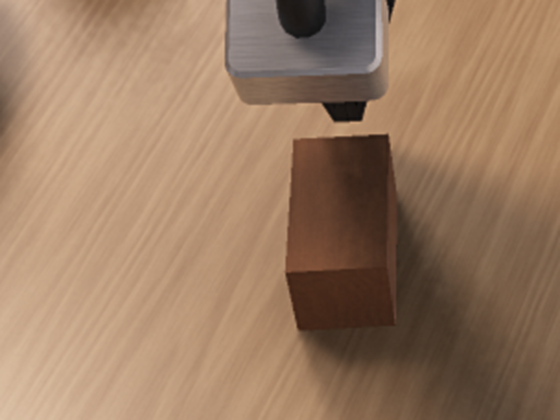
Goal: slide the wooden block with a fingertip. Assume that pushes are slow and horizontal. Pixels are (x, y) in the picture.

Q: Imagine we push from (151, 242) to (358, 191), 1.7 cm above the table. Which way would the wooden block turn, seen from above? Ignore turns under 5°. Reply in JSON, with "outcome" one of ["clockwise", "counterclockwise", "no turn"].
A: {"outcome": "clockwise"}
